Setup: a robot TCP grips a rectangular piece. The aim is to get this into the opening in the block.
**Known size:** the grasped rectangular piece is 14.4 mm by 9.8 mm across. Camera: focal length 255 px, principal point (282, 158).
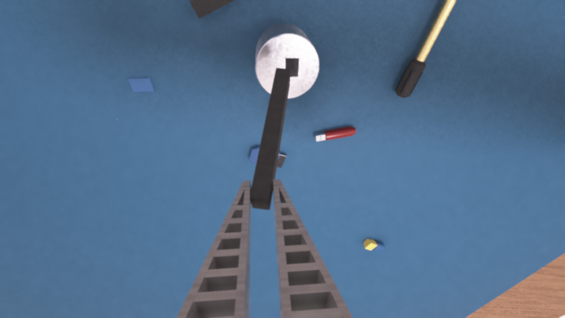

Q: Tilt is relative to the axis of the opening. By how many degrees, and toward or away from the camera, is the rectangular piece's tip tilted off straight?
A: 20 degrees, toward the camera.
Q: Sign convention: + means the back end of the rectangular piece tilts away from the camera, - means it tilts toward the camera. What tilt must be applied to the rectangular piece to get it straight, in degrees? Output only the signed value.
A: -20
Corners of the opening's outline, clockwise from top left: (285, 58), (299, 57), (298, 76), (285, 77)
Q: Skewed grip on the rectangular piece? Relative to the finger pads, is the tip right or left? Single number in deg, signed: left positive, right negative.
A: -11
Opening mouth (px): (292, 67)
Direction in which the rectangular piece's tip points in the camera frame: [0.13, -0.86, 0.49]
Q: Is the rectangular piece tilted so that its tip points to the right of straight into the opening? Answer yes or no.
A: yes
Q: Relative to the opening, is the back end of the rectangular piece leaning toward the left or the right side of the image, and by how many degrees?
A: Toward the left side, 18 degrees
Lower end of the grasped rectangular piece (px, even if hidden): (283, 75)
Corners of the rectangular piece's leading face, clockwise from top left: (277, 67), (289, 69), (289, 83), (277, 82)
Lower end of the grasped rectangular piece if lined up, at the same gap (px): (298, 87)
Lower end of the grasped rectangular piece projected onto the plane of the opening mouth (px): (279, 57)
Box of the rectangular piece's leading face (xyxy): [277, 67, 289, 83]
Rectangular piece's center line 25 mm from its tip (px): (278, 102)
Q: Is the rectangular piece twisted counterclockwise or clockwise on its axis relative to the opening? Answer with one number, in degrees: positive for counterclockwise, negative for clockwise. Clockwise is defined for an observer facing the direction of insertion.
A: 0
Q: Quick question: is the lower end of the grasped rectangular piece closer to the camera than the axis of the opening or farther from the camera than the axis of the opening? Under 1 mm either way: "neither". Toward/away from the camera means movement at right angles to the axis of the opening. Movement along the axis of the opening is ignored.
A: Closer
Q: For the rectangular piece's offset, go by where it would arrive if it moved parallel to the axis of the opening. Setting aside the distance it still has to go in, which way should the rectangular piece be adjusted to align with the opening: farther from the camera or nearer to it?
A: Farther
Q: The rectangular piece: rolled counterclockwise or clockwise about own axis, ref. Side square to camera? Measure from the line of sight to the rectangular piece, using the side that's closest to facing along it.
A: Counterclockwise
